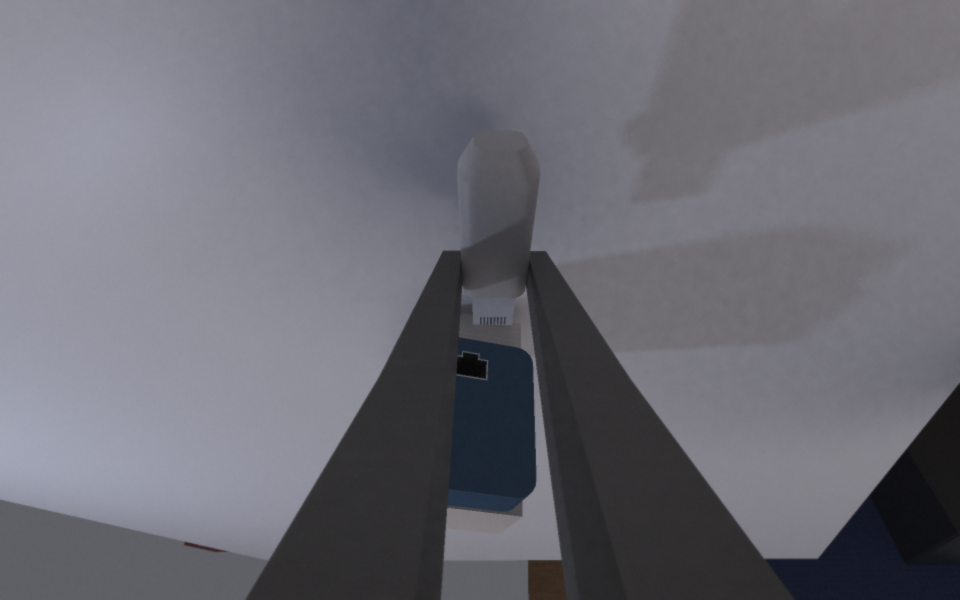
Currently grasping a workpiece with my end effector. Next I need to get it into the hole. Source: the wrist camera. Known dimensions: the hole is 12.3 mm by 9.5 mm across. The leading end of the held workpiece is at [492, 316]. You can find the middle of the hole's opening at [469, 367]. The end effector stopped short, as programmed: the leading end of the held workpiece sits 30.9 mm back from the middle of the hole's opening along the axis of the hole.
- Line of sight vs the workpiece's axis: 37.6°
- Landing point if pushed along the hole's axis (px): [471, 367]

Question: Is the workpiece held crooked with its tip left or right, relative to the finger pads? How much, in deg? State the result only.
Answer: 0.0°

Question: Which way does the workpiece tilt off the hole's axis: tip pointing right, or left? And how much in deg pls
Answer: Right, 11.9°

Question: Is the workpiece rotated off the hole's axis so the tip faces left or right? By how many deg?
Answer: Right, 11.9°

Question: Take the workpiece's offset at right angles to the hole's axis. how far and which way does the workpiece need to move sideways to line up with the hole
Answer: 0.7 mm left

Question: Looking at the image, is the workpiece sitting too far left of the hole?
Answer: No
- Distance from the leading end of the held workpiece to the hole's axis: 0.7 mm
